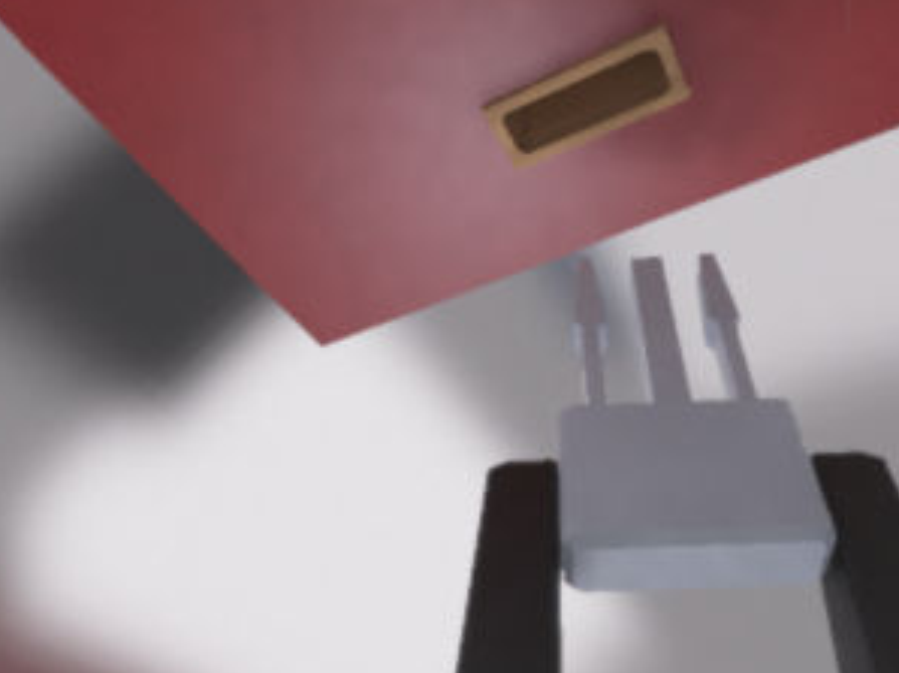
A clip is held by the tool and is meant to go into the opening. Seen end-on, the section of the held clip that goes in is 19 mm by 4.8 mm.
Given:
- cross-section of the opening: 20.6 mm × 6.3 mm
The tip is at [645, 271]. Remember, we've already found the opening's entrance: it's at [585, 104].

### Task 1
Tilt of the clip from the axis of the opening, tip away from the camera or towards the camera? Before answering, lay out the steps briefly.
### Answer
Tip at [645, 271]
30 mm back along its center line: [673, 432]
If it were straight, that would be at [665, 461]
The difference has a component of 25.4 px towards the camera
At about 6.05 px/mm, that's 25.4 / 6.05 = 4.2 mm
Its tail end leans asin(4.2 / 30) = 8° that way, so its tip points away from the camera
Final answer: Away
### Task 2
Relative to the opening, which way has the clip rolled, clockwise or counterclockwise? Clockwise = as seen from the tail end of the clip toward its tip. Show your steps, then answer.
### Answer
Across its tip, its midline runs from [577, 274] to [713, 269]
Matched to the opening, that would run from [583, 297] to [709, 245]
So it's rolled about 24° clockwise
Final answer: Clockwise
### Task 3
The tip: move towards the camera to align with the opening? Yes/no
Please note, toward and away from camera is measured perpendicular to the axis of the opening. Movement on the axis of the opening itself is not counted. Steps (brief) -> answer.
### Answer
Tip at [645, 271], opening at [585, 104]
Gap along the axis ≈ 12.2 mm
Pushed straight in, it lands at [638, 213]
Its miss has a component of 113.8 px away from the camera
Scale that way ≈ 6.83 px/mm
Offset = 113.8 / 6.83 = 16.7 mm
Final answer: Yes
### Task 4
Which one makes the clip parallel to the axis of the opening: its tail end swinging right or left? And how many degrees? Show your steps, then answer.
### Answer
Tip at [645, 271]
30 mm back along its center line: [673, 432]
If it were straight, that would be at [665, 461]
The difference has a component of 9.6 px right
At about 9.94 px/mm, that's 9.6 / 9.94 = 1.0 mm
Its tail end leans asin(1.0 / 30) = 2° that way, so its tip points left
Final answer: 2° left
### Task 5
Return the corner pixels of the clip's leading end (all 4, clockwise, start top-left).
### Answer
[576, 257], [714, 252], [711, 285], [577, 290]
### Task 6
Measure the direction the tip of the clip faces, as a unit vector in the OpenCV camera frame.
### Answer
[-0.02, -0.67, 0.75]
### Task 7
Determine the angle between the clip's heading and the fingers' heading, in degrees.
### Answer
9
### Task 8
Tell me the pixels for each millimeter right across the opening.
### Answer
8.3
